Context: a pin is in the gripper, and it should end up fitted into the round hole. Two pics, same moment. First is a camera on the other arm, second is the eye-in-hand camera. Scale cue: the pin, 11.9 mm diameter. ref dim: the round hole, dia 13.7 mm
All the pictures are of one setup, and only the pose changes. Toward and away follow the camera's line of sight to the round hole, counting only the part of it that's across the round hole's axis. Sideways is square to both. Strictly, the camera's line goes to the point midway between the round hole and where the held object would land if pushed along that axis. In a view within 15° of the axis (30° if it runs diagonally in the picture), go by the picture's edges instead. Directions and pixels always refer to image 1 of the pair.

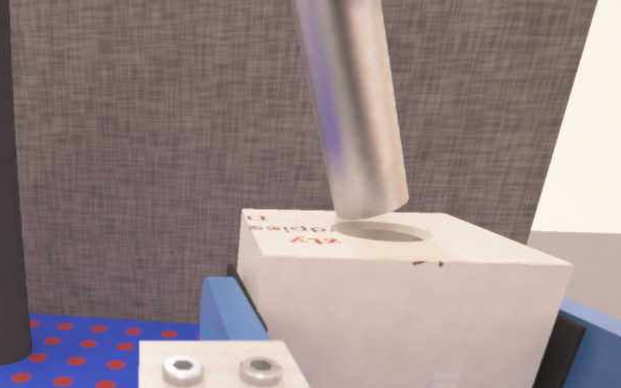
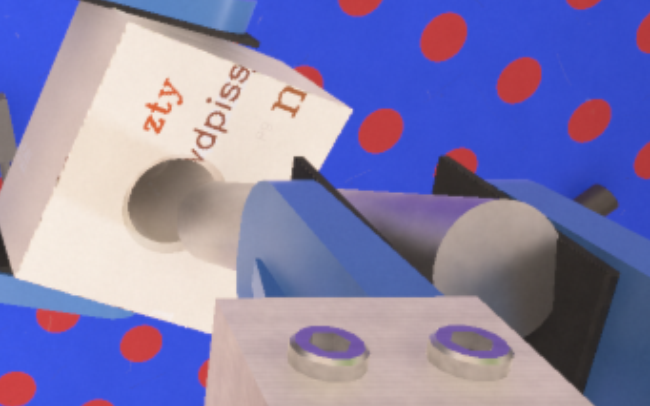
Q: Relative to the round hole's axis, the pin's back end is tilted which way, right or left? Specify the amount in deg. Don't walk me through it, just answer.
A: 17 degrees left
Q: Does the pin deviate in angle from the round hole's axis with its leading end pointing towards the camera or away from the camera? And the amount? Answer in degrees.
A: 13 degrees away
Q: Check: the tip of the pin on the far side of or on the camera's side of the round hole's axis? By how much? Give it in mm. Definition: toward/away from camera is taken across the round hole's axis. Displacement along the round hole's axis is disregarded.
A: 4.9 mm to the far side
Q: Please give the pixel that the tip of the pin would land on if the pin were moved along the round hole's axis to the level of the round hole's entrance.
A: (367, 224)

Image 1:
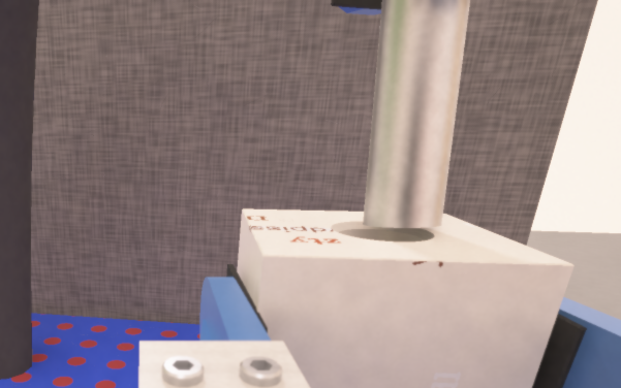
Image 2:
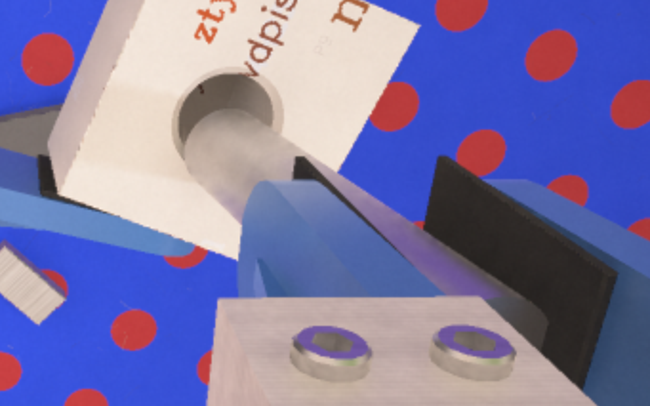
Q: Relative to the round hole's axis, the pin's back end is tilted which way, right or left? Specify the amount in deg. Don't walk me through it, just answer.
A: 5 degrees left
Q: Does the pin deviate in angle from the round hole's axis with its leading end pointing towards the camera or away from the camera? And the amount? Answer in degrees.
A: 6 degrees towards
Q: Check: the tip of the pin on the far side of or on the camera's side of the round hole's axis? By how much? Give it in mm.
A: 2.2 mm to the far side
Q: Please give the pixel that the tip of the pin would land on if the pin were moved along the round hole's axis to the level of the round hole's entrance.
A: (399, 229)

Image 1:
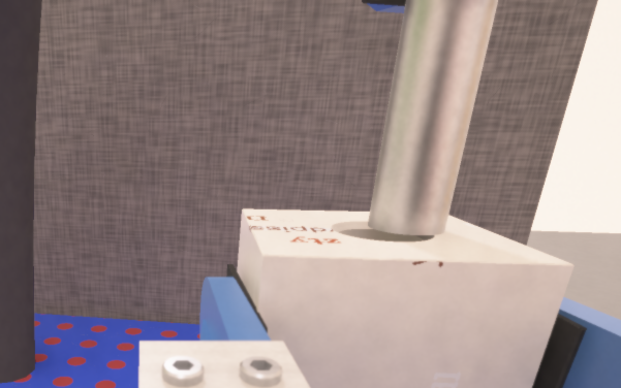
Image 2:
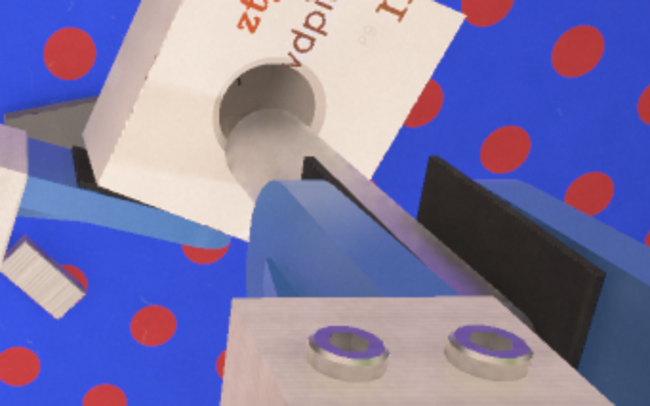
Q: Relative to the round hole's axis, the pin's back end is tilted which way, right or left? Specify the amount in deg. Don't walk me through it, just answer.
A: 0 degrees
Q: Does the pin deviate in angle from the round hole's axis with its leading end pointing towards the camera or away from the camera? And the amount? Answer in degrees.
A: 0 degrees
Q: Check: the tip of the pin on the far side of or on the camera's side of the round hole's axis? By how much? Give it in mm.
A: 3.6 mm to the far side
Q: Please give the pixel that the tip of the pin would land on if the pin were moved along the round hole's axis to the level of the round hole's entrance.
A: (404, 228)
